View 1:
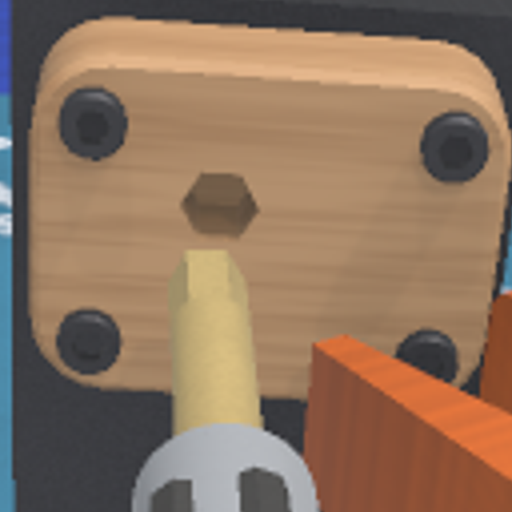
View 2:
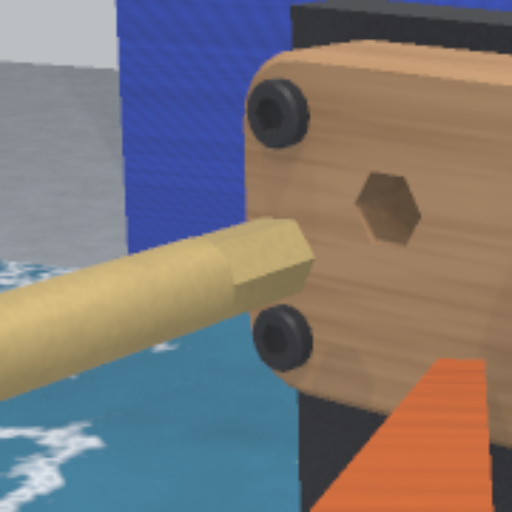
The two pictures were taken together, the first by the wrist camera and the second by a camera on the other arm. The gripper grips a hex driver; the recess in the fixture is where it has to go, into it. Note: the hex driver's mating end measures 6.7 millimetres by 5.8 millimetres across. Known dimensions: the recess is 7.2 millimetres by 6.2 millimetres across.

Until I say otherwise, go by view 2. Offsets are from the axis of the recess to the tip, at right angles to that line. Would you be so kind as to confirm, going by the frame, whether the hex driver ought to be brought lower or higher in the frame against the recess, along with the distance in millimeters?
Higher, 1.1 mm
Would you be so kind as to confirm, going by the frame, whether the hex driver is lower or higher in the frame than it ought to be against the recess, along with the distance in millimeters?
Lower, 1.1 mm
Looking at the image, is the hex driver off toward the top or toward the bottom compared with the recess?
It's off toward the bottom of the image.
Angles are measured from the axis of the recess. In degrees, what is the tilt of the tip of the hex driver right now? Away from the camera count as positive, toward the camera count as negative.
+2°
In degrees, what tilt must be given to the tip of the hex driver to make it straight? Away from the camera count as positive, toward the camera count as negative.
-2°
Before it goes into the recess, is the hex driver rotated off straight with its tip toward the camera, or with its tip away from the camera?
It's rotated with its tip away from the camera.
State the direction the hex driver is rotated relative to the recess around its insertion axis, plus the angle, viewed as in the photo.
counterclockwise, 4°
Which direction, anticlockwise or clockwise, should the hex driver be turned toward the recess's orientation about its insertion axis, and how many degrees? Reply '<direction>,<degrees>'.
clockwise,4
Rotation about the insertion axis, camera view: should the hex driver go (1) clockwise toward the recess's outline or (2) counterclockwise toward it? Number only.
1
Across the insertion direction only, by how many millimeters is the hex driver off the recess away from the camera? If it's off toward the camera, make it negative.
+1.5 mm
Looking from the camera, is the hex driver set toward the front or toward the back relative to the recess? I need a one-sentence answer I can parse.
It is set toward the back.
